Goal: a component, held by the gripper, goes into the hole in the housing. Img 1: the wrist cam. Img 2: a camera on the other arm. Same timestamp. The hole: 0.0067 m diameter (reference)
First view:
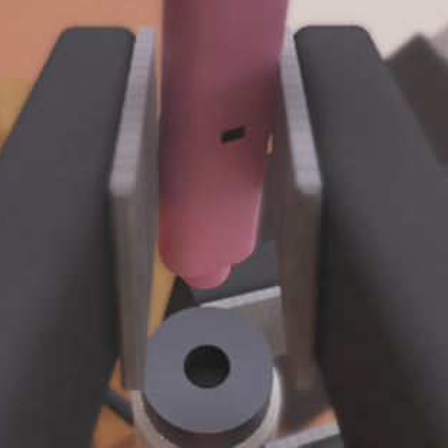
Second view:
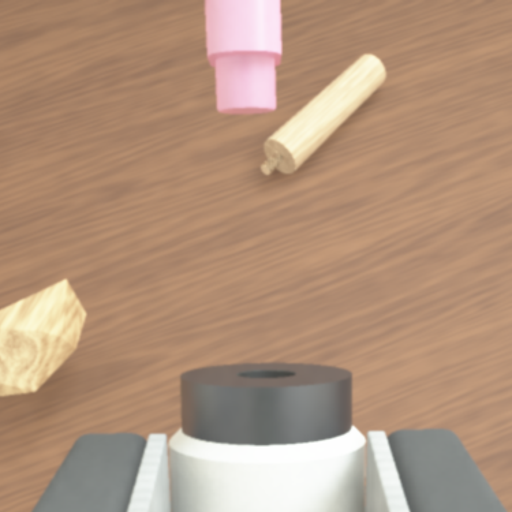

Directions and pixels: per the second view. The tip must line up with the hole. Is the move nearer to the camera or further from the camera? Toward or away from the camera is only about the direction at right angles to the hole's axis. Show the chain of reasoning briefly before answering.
The second view: tip at (246, 110), hole at (266, 373)
The first view: tip at (204, 267), hole at (206, 366)
Let g be the gap along the axis, d the offset away from the second view's camera, and s the offset to the right in the second view
s ≈ -1.8 mm
In the second view it looks 29.2 mm out along the axis: 0.99 g + 0.14 d = 29.2
In the first view it looks -0.7 mm across the axis (right is positive): -0.91 d - 0.41 s = -0.7
Solving: g = 29.3 mm, d = 1.6 mm
Answer: Nearer
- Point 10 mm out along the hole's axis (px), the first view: (208, 330)
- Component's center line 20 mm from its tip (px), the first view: (212, 165)
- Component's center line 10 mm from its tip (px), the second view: (243, 14)
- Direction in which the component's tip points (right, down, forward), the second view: [0.03, 0.98, 0.21]
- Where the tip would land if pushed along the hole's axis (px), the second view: (250, 372)
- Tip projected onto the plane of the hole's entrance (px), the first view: (201, 381)
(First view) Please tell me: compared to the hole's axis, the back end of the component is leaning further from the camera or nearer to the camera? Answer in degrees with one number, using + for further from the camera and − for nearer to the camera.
0
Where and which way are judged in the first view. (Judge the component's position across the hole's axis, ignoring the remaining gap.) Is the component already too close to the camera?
Yes
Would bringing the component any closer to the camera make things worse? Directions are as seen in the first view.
Yes
